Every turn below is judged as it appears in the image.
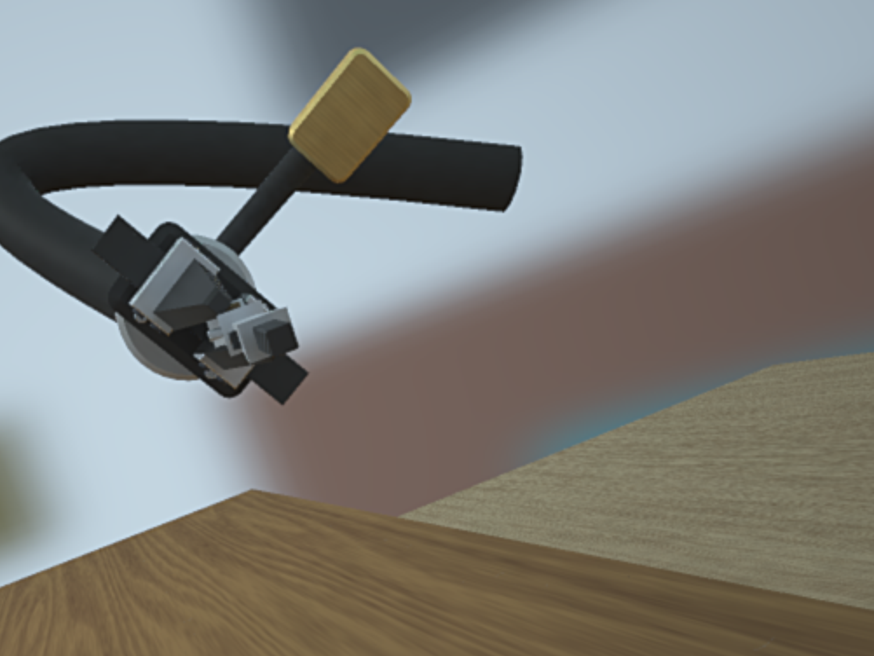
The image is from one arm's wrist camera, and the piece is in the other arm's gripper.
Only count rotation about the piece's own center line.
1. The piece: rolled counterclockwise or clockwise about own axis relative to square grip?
clockwise
